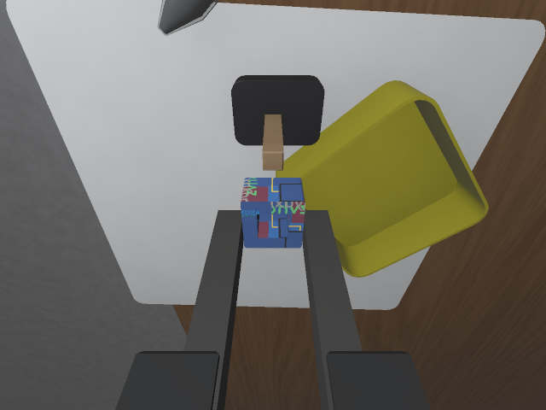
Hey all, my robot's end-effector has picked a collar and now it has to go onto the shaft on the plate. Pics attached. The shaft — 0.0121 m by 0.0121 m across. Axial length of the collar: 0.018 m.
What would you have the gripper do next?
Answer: It's lined up and straight, so push it straight on.
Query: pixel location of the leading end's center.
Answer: (273, 200)
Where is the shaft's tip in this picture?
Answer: (273, 161)
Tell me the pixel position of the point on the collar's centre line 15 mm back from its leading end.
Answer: (272, 221)
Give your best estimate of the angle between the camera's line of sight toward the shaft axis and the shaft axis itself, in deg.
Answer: 27.3°
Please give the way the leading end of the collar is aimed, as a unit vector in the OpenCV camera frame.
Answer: [0.00, -0.60, 0.80]
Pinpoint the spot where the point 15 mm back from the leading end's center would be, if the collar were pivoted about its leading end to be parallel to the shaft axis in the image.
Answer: (273, 221)
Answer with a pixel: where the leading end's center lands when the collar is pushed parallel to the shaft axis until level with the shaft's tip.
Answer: (273, 161)
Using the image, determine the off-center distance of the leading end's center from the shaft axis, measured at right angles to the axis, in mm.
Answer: 0.1 mm
